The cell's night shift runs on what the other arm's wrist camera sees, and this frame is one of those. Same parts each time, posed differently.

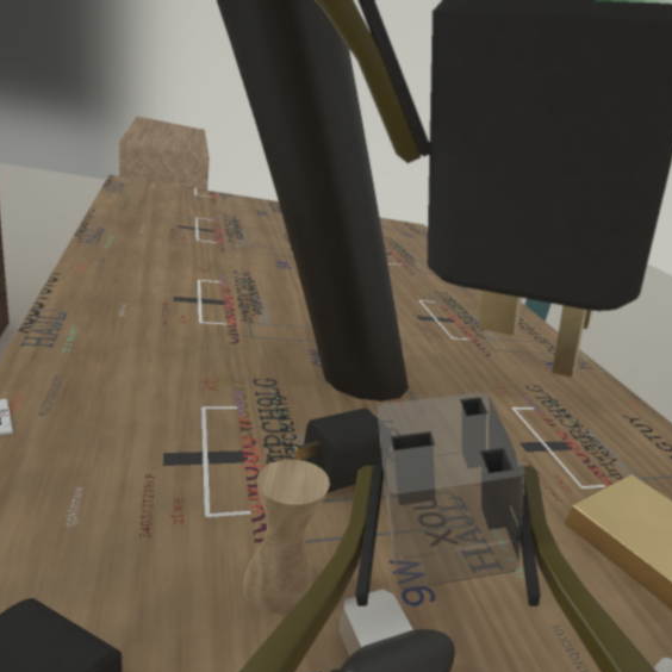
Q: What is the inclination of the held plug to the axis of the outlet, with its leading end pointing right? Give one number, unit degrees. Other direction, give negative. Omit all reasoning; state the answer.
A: -4
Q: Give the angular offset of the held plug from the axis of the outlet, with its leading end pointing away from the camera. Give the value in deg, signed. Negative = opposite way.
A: 3
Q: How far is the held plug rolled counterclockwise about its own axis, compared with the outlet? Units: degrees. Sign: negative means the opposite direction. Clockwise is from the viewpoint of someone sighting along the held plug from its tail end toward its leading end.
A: -31
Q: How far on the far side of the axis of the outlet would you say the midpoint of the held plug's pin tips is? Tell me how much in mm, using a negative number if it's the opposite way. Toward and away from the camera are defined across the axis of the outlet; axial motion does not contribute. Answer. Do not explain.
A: 7.9
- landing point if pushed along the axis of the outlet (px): [526, 419]

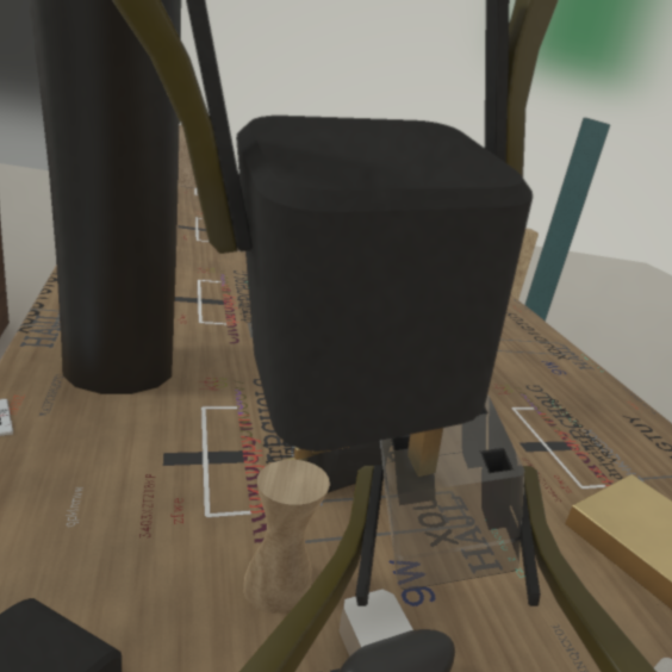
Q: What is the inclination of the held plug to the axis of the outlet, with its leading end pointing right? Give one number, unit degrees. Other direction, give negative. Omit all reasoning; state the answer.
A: -8
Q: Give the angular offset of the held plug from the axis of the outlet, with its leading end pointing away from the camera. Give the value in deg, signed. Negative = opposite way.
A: 9
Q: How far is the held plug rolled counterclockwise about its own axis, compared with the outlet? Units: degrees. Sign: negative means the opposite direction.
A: 13
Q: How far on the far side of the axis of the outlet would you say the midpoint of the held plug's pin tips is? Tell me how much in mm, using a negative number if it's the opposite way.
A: -3.7
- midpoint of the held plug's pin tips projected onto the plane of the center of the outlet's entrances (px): [365, 452]

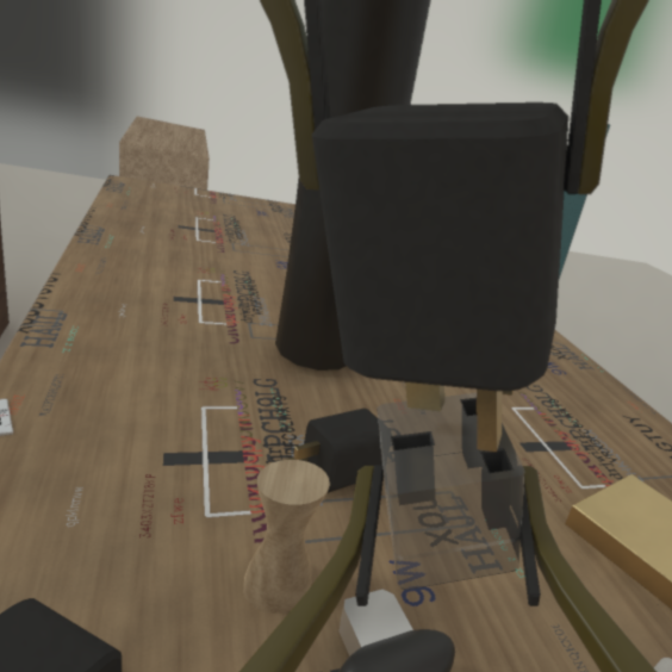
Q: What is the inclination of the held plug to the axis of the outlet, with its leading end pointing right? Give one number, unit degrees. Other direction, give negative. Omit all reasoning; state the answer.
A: 1
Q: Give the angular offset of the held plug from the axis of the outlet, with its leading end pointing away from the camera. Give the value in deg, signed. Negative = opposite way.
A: 0
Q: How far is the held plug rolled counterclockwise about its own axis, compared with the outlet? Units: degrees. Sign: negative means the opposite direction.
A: -25
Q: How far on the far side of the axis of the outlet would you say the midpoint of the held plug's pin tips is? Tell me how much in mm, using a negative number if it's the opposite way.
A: 1.6
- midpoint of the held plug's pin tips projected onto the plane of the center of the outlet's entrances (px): [458, 432]

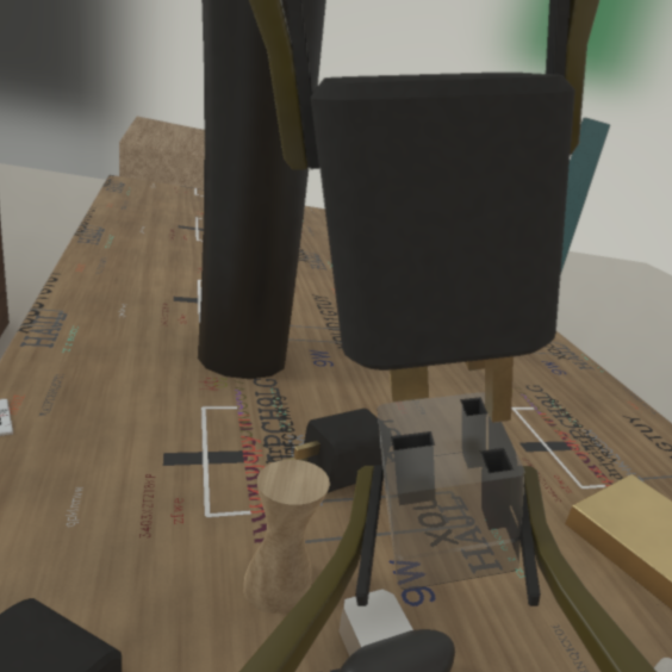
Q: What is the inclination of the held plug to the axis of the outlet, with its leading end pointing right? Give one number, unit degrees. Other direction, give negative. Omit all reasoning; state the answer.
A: 0
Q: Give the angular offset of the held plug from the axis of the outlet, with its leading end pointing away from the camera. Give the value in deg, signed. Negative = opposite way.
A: 0
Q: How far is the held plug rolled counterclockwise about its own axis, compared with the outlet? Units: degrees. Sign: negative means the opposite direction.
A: 0
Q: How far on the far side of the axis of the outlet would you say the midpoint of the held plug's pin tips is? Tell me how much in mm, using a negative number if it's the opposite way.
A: 0.0
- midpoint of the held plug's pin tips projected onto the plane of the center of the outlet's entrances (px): [444, 436]

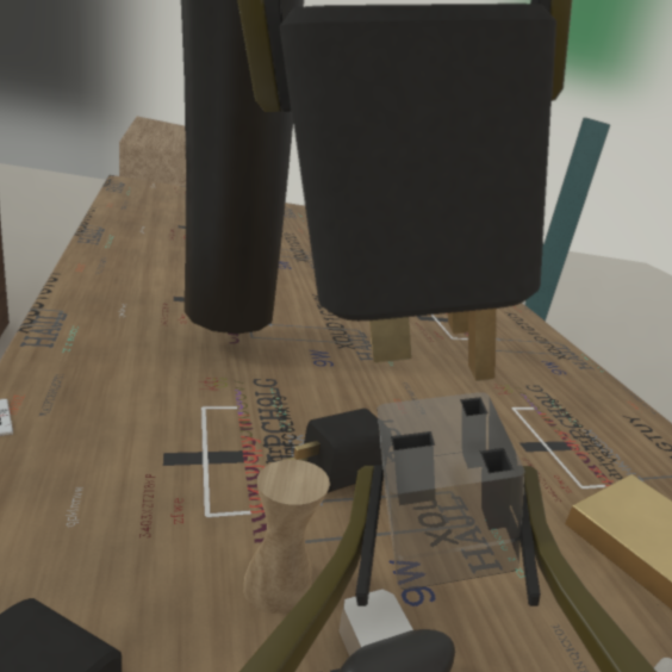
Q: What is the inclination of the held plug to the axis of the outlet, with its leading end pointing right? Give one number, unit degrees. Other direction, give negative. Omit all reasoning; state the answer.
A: 0
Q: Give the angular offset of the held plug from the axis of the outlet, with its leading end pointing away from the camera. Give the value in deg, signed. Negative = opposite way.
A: 0
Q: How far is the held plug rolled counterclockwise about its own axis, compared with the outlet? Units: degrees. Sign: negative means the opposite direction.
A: 0
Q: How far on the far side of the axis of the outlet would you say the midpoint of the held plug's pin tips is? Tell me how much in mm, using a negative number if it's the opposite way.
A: 1.0
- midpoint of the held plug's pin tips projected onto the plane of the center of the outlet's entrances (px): [430, 434]

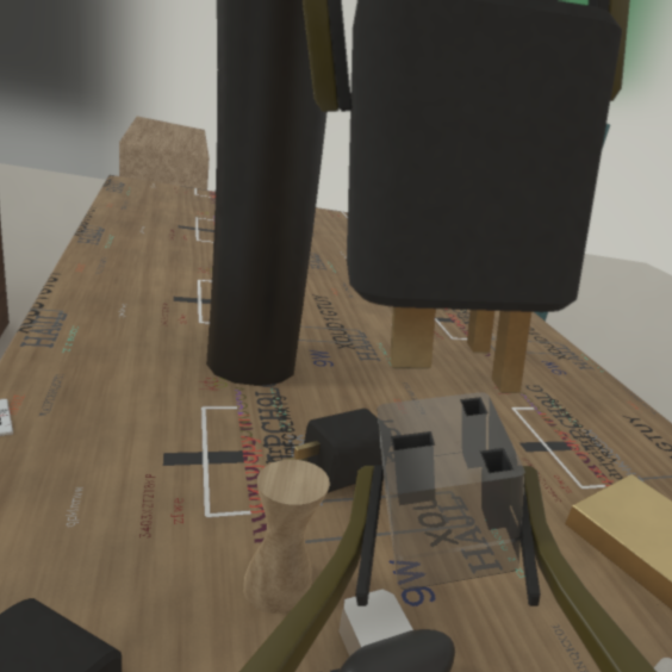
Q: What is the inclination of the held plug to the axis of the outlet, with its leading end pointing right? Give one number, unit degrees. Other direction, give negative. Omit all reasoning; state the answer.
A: -6
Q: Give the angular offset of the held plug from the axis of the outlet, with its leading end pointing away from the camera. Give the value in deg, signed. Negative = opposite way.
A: -8
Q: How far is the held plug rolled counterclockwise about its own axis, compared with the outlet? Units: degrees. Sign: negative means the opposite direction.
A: 0
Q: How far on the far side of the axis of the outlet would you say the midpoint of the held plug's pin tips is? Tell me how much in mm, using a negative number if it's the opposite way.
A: -5.3
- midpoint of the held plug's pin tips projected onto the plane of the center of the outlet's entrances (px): [448, 450]

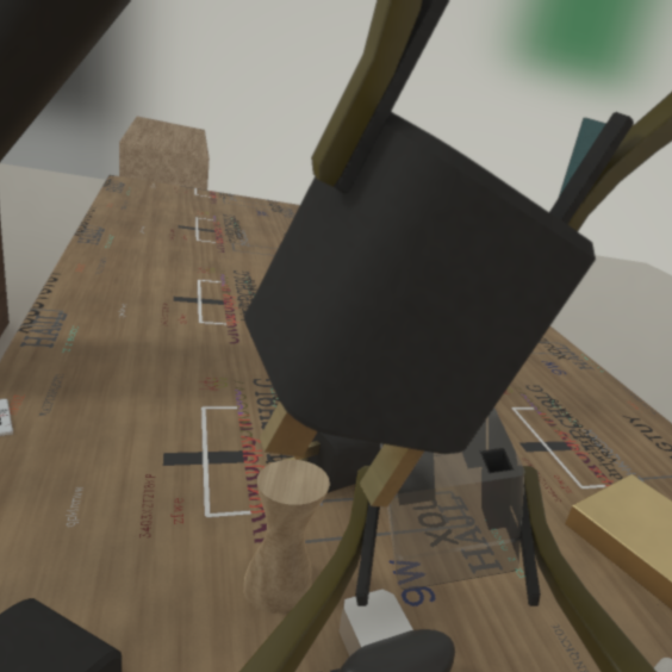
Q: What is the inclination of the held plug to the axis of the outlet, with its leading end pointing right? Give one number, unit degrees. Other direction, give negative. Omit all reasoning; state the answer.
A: -34
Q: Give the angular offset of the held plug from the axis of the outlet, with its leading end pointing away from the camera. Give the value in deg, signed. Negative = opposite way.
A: -4
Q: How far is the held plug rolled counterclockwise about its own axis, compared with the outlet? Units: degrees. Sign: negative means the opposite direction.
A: 20
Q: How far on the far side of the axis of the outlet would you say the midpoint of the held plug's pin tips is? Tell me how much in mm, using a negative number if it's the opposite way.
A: -12.1
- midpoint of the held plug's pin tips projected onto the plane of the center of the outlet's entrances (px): [319, 485]
